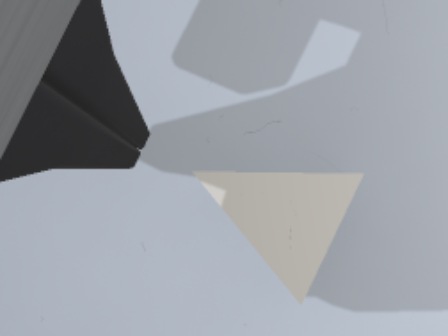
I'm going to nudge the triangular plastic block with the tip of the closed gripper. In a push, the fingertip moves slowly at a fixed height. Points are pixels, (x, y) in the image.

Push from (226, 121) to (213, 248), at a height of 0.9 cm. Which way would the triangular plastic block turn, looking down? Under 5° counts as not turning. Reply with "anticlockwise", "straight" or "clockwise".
anticlockwise
